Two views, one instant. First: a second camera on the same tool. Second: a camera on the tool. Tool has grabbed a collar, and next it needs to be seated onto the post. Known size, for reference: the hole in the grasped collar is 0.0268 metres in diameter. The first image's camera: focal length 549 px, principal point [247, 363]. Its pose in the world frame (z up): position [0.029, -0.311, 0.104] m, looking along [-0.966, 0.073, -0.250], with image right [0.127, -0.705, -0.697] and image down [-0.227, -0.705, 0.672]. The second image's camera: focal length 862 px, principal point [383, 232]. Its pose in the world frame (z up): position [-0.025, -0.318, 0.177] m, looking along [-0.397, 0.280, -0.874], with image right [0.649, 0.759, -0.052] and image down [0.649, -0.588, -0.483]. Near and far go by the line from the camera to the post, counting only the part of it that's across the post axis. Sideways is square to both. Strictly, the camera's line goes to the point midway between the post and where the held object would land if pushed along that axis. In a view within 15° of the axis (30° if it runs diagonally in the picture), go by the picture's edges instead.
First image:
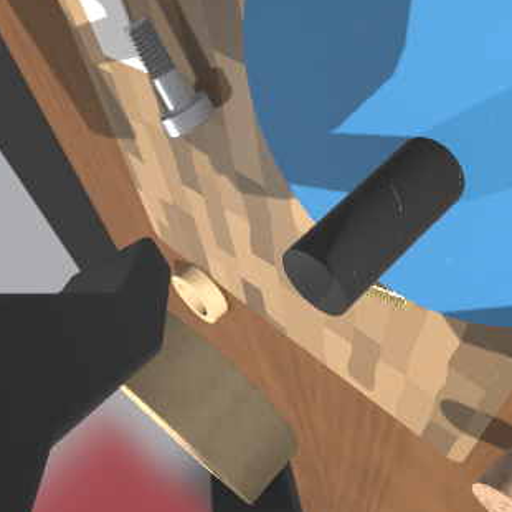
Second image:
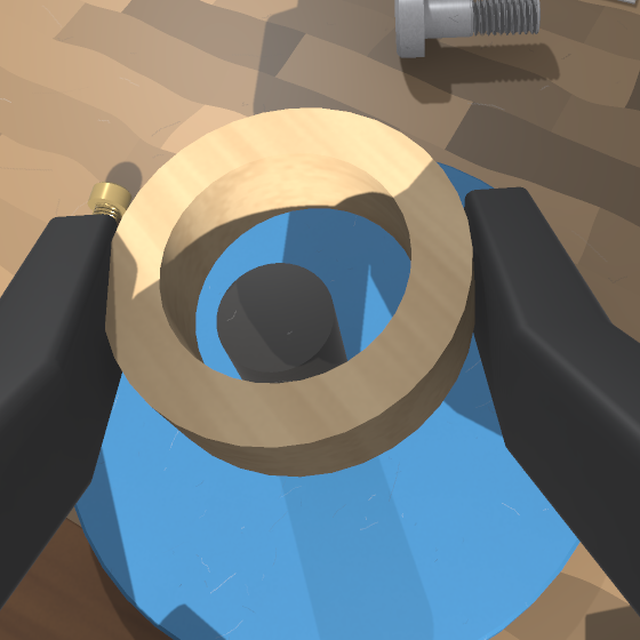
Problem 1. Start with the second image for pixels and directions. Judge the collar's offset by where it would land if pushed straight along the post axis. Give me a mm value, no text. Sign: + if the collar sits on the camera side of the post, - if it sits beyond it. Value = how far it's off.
16.6

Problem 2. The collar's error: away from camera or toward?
Toward the camera.

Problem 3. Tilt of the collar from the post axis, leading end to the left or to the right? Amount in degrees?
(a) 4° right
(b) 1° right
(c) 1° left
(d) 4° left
a

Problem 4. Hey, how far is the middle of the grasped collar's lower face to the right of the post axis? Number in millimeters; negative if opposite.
4.4

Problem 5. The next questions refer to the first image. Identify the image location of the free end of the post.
[313, 283]

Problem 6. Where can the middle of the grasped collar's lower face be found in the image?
[214, 375]

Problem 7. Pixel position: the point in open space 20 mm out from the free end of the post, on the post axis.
[250, 343]

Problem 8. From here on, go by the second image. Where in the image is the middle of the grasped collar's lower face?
[307, 307]

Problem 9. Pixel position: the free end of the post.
[275, 315]

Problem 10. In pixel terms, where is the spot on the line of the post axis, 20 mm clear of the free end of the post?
[252, 258]

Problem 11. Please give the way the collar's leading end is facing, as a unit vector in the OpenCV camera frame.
[0.12, 0.48, 0.87]

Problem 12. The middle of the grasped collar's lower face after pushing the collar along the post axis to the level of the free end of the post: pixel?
[336, 398]

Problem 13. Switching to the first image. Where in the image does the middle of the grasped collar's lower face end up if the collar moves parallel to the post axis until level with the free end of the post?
[339, 255]

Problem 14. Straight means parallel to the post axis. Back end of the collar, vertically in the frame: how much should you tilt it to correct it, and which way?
3°, up

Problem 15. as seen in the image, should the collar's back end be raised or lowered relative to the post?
it should be raised.
